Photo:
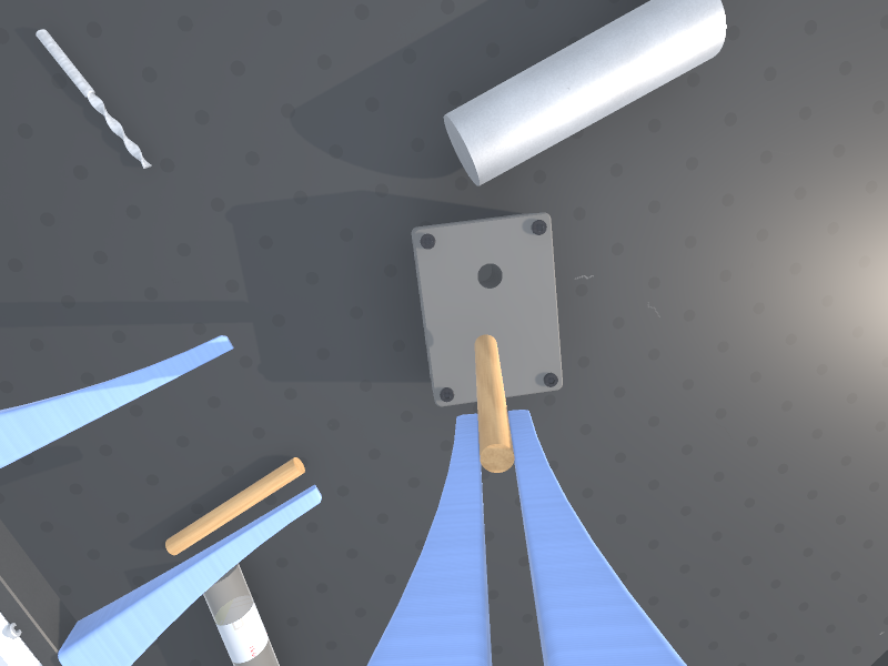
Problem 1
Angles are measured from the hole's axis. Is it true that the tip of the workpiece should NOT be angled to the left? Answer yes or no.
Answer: no
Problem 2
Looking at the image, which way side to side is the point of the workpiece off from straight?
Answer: Right
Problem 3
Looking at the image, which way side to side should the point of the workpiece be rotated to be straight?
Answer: Left
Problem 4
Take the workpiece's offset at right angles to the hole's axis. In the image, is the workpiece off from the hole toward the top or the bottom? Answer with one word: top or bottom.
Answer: bottom
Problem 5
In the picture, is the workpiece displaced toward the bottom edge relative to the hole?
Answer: Yes
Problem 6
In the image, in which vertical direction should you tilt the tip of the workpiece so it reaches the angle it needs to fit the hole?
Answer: Down
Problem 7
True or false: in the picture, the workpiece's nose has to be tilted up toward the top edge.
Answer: False
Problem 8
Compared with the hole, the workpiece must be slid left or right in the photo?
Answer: Right
